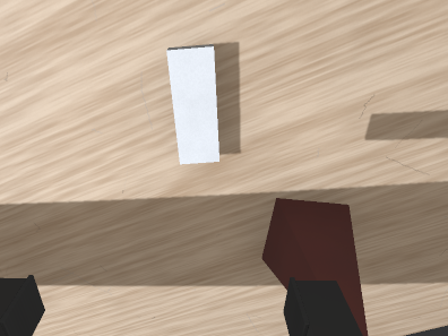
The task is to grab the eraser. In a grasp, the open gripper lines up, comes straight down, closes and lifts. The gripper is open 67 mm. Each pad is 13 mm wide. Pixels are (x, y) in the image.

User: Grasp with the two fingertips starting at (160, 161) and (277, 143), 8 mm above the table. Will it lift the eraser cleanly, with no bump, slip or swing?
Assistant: Yes.
